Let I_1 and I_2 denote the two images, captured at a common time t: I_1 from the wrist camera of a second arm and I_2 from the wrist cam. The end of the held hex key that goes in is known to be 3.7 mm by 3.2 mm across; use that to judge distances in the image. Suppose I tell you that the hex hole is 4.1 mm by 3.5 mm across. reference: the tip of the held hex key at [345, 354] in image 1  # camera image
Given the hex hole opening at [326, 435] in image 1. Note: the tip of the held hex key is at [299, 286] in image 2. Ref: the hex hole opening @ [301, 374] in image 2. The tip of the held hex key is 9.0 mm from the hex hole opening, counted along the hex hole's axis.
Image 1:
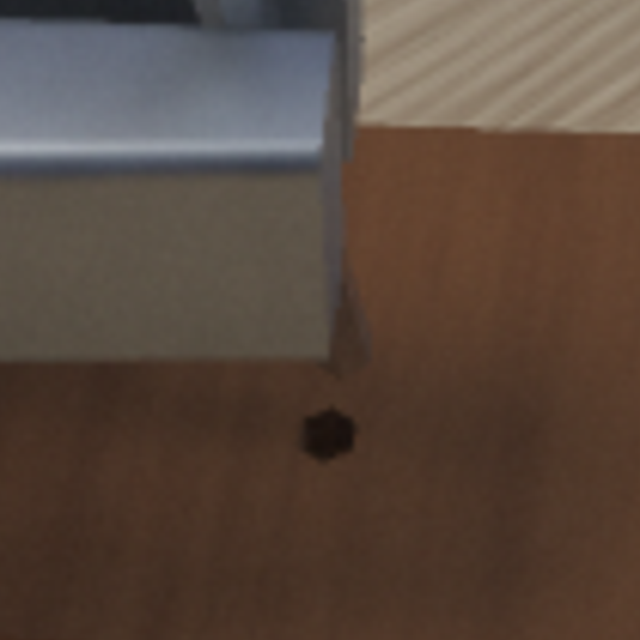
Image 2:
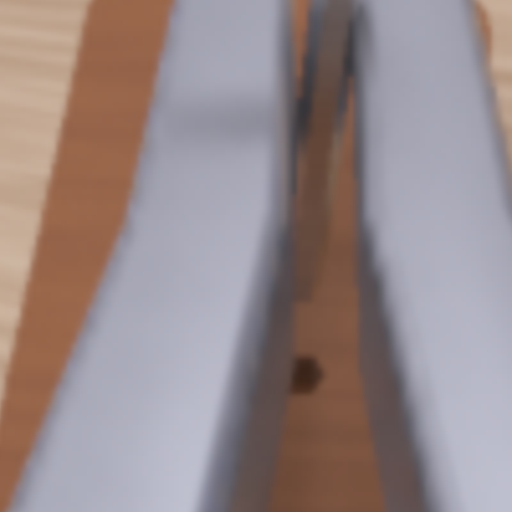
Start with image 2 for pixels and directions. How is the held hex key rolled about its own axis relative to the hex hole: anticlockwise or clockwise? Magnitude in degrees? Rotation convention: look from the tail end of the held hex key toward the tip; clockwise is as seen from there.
4° anticlockwise
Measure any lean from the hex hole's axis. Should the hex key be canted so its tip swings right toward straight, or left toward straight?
Right
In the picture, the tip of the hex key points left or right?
left
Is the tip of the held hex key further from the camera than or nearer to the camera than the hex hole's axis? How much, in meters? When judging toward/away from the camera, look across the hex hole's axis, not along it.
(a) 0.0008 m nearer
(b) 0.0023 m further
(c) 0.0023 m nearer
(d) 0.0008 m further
b
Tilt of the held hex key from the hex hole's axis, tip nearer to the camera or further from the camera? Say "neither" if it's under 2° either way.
neither
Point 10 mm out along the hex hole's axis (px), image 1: [303, 344]
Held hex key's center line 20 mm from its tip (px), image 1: [286, 166]
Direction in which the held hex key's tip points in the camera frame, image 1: [0.18, 0.34, 0.92]
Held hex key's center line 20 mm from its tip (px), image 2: [319, 129]
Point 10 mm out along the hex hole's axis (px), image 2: [298, 304]
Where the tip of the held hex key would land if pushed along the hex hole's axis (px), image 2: [301, 349]
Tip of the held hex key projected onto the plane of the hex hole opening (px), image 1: [364, 435]
